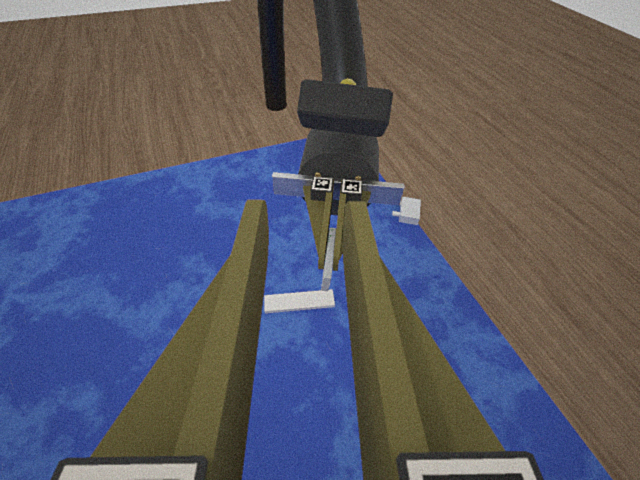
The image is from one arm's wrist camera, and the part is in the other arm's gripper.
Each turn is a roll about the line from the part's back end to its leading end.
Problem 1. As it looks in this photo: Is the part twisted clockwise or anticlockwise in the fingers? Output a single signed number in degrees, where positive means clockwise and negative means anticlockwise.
+5
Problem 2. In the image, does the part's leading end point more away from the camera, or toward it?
toward
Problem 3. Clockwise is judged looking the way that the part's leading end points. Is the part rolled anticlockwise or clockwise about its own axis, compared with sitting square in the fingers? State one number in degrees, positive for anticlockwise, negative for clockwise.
+5
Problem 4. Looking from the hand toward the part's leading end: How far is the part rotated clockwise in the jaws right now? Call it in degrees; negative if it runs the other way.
-5
